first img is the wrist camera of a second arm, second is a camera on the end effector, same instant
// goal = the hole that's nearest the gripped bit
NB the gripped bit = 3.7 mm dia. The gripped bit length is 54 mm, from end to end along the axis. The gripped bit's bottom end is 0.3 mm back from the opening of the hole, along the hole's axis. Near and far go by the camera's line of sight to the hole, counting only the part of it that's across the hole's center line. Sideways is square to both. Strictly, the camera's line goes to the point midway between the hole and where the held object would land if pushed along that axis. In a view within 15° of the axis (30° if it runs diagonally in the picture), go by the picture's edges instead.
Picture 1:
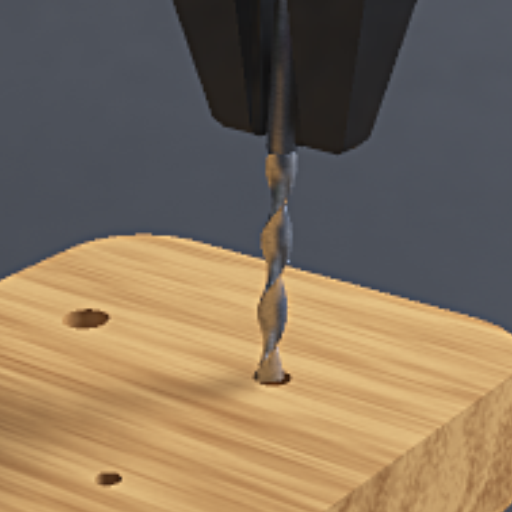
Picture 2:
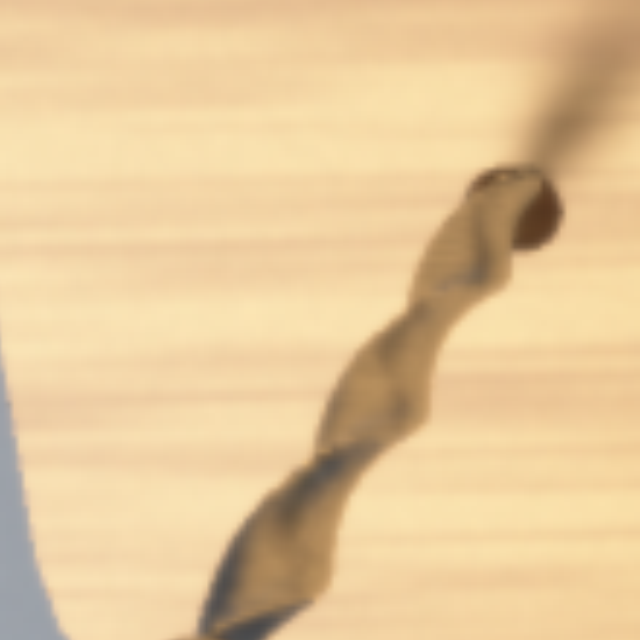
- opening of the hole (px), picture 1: [273, 378]
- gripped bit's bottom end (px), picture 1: [268, 378]
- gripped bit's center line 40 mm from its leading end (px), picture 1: [287, 64]
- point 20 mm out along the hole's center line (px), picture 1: [271, 222]
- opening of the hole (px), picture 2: [512, 209]
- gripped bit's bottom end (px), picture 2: [512, 194]
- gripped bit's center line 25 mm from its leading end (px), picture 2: [268, 583]
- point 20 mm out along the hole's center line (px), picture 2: [372, 505]
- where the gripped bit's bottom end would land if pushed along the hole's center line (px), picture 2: [513, 191]
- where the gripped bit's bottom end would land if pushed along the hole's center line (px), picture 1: [268, 380]

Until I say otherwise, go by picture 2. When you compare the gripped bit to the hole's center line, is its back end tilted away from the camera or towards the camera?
away

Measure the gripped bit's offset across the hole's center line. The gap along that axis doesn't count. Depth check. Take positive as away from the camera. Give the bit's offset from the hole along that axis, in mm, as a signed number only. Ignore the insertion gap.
-1

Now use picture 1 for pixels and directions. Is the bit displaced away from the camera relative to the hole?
No
